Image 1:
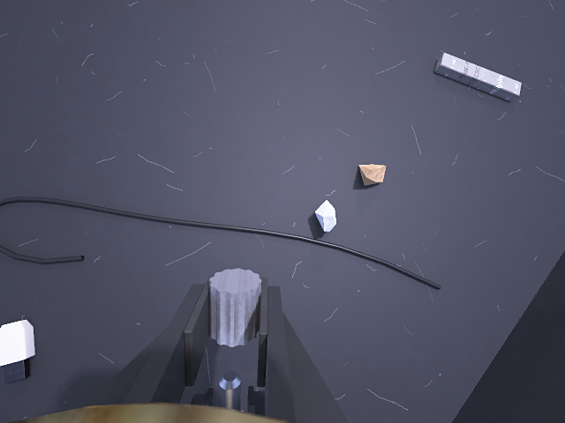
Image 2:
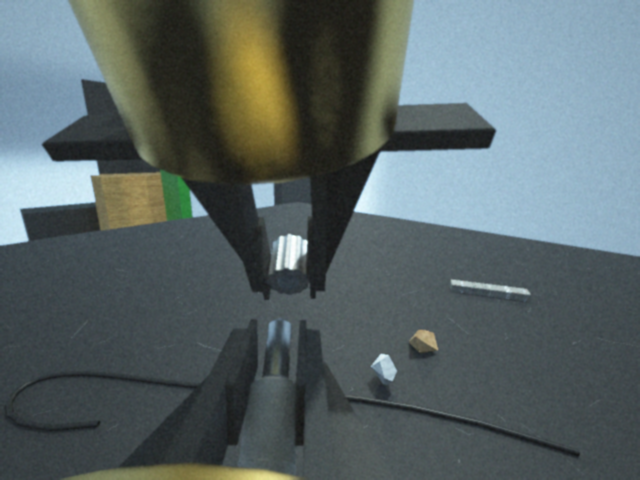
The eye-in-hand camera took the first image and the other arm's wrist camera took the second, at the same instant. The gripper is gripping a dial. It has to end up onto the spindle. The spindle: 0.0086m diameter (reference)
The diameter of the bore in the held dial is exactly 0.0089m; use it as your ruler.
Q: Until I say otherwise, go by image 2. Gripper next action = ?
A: Shift the dial 2 mm left and 1 mm to the near side. Then slide it straight on.
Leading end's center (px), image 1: (234, 329)
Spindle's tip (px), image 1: (230, 376)
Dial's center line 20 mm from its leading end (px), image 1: (235, 280)
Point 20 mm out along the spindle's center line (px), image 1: (230, 331)
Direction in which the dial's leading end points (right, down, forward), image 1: [-0.06, 0.97, 0.24]
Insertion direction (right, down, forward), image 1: [-0.06, 0.97, 0.24]
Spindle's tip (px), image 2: (280, 322)
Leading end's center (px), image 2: (288, 281)
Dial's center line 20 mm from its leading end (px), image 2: (290, 249)
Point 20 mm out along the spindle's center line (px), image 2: (284, 280)
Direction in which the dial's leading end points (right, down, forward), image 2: [0.00, 0.68, -0.73]
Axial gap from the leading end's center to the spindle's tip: 20 mm
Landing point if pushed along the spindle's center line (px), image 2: (284, 323)
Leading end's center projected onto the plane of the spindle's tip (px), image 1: (234, 373)

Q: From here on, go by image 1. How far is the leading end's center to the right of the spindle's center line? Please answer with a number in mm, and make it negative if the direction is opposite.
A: 2

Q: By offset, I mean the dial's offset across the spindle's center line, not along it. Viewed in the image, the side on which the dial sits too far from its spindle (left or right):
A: Right
